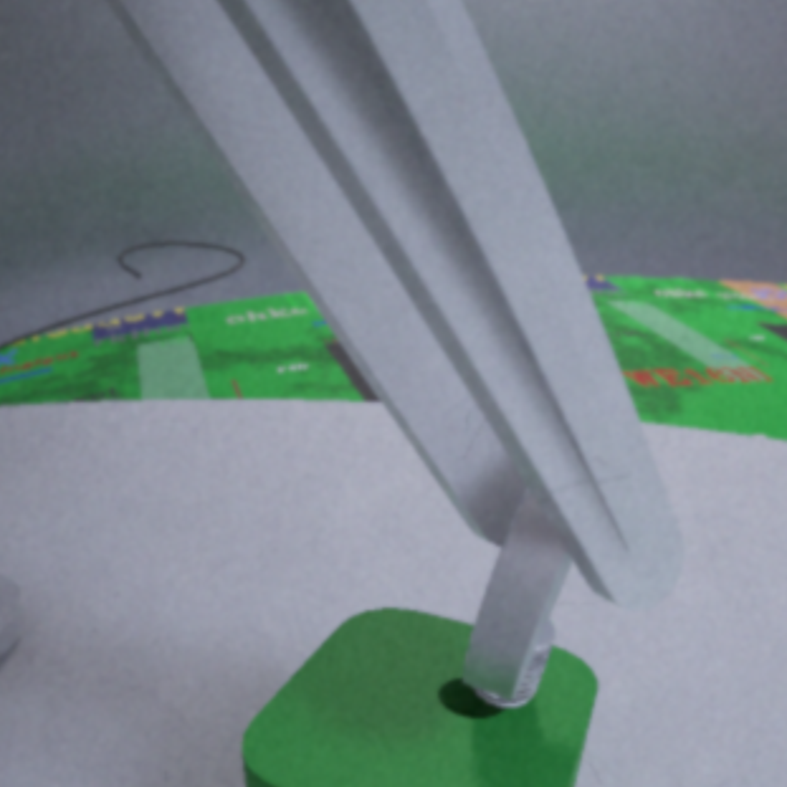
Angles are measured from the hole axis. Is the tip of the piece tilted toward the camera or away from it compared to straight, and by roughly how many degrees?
Away from the camera, 12°

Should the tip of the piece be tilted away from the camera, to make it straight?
No

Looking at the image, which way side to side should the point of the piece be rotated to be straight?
Right

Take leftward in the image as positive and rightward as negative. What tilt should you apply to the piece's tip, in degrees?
-7°

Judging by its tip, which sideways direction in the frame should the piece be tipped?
Right

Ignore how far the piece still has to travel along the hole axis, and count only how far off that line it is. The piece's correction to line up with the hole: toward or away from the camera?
Toward

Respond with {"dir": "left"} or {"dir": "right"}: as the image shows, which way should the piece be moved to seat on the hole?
{"dir": "left"}

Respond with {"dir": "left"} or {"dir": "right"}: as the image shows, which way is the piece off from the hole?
{"dir": "right"}
